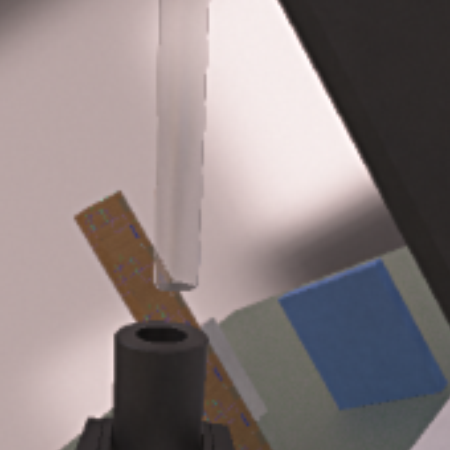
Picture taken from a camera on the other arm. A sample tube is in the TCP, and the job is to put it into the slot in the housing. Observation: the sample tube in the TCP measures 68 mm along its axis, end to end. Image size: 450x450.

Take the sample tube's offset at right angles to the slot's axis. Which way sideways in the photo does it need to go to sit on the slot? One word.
left

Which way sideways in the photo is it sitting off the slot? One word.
right

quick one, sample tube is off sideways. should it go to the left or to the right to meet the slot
to the left
